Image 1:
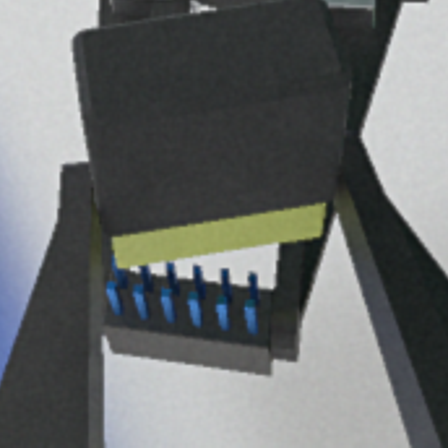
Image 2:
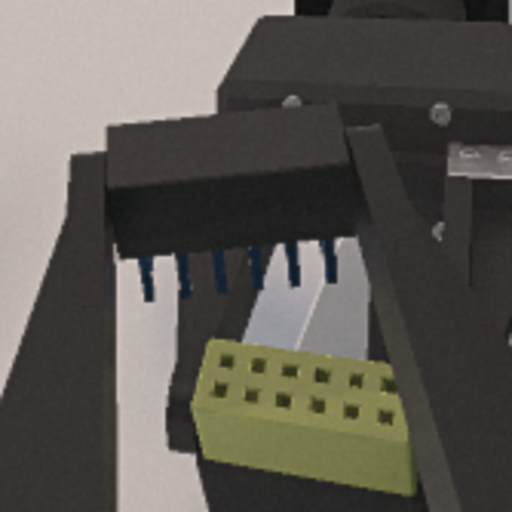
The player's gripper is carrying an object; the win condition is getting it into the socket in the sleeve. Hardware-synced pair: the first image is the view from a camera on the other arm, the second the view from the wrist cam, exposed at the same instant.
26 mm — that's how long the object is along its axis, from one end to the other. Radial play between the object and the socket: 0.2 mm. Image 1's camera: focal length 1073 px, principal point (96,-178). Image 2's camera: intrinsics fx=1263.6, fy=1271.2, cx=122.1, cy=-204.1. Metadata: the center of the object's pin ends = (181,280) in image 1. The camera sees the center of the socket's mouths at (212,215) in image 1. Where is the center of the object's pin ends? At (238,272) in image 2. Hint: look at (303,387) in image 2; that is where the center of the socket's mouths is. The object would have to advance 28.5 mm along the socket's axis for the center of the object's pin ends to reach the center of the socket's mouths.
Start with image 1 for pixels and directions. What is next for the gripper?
Swing the object's tail end 4° to the left, pivoting on its leading end. Twist it 18° clockwise, as seen from its tail end. Move the object 5.9 mm to the right and 2.0 mm nearer to the camera. Then guide it straight in.
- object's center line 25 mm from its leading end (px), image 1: (193,335)
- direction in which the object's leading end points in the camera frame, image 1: [-0.15, -0.72, -0.68]
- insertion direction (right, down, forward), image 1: [-0.09, -0.73, -0.68]
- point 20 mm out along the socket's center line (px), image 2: (288,300)
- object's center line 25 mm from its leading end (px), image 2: (224,145)
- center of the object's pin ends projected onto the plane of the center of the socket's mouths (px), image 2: (264,399)
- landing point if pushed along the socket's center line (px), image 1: (175,205)

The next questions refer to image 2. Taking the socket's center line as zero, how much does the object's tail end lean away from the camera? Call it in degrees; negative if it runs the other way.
-1
